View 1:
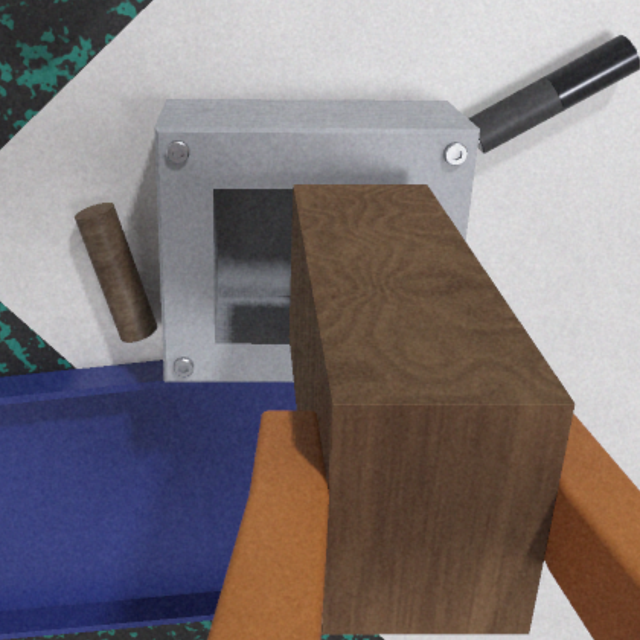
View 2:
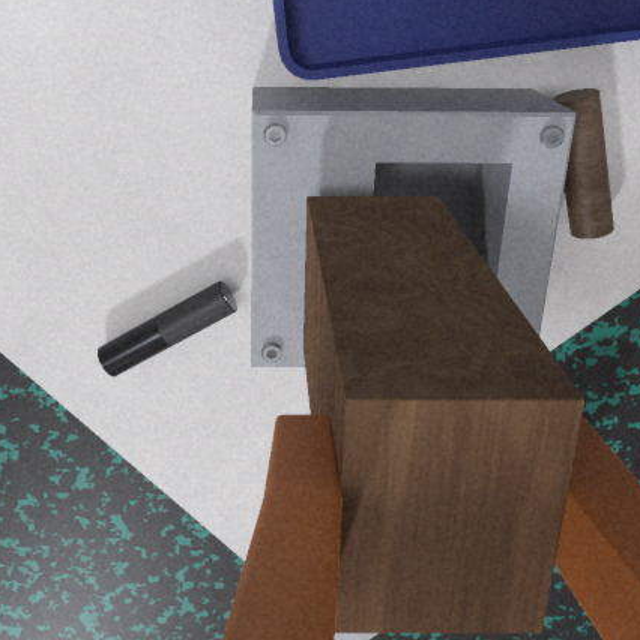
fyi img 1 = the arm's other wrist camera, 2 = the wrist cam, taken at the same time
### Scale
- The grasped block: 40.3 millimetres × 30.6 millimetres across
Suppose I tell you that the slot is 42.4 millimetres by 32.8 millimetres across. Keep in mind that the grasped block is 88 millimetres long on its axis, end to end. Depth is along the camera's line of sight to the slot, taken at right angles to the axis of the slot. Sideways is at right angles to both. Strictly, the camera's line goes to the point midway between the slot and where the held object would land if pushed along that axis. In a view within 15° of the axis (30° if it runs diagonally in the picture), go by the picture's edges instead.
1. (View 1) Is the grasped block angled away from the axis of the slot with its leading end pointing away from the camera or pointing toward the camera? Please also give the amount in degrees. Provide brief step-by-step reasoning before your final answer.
Leading end at (355,264)
50 mm back along its center line: (390,377)
If it were straight, that would be at (391,375)
The difference has a component of 1.9 px away from the camera
At about 4.72 px/mm, that's 1.9 / 4.72 = 0.4 mm
Its rear end leans asin(0.4 / 50) = 0° that way
Final answer: 0 deg
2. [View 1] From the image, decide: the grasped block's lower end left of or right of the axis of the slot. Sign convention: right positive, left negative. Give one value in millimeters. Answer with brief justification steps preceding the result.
Leading end at (355,264), slot at (279,269)
Gap along the axis ≈ 7.6 mm
Pushed straight in, it lands at (351,251)
Its miss has a component of 73.8 px right
Scale that way ≈ 4.03 px/mm
Offset = 73.8 / 4.03 = 18.3 mm
Final answer: +18.3
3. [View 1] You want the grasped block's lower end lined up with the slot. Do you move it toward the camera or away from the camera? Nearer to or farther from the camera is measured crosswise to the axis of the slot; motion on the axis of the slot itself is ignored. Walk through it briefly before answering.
View 1: leading end at (355,264), slot at (279,269)
View 2: leading end at (367,275), slot at (435,245)
Let g be the gap along the axis, d the offset away from view 1's camera, and s the offset to the right in view 1
s ≈ 18.3 mm
In view 1 it looks 0.4 mm out along the axis: 0.41 g + 0.91 d - 0.1 s = 0.4
In view 2 it looks -1.5 mm out along the axis: 0.42 g - 0.86 d - 0.3 s = -1.5
Solving: g = 7.6 mm, d = -1.0 mm
Final answer: Away
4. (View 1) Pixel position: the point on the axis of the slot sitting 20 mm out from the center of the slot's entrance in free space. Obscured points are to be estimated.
(283,306)
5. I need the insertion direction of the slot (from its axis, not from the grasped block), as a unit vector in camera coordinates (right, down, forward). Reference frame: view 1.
[0.00, -0.39, 0.92]
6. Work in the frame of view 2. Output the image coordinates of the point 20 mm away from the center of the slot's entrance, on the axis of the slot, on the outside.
(454,277)
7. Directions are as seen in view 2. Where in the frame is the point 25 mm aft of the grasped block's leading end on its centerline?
(383,321)
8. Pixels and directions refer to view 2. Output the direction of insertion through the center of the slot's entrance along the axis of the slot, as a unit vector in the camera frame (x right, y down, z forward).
[0.00, -0.38, 0.92]
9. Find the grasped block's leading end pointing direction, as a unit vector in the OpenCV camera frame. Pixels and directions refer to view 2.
[0.00, -0.37, 0.93]
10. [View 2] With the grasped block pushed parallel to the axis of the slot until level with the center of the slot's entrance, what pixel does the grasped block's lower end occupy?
(364,263)
